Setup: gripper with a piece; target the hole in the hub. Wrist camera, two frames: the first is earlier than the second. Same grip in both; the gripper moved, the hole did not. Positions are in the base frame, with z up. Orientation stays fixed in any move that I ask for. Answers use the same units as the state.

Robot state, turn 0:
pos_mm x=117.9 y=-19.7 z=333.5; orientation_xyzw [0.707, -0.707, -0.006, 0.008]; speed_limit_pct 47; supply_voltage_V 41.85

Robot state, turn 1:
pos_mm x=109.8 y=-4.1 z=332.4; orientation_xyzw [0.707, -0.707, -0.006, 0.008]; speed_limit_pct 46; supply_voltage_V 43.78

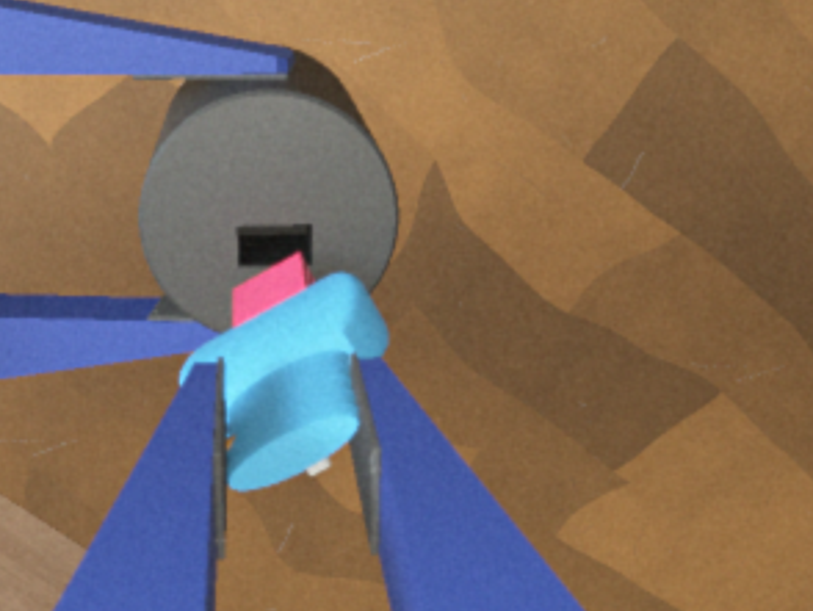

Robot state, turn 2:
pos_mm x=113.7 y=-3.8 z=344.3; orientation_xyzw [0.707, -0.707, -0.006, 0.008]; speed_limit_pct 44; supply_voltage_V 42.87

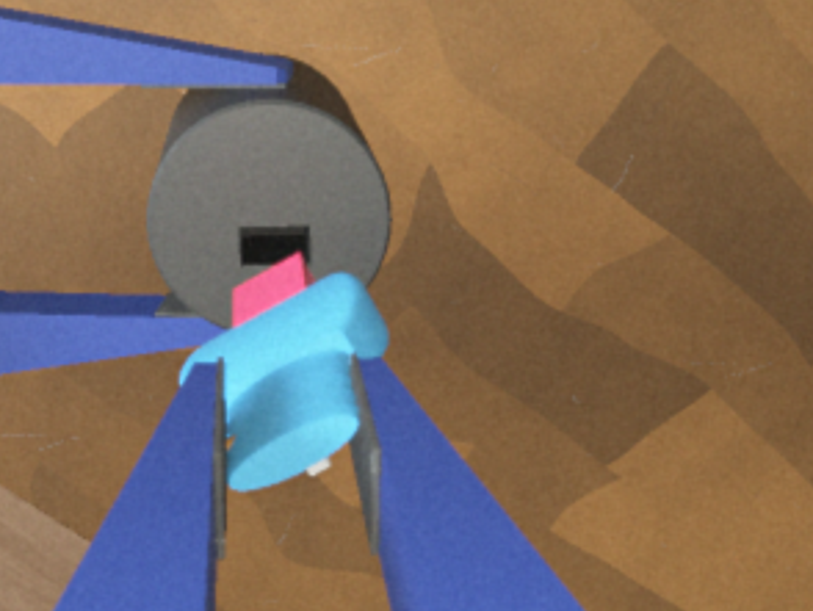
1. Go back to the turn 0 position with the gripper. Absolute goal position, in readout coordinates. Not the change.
x=117.9 y=-19.7 z=333.5

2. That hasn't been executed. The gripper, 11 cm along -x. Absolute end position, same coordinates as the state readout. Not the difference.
x=3.7 y=-3.8 z=344.3
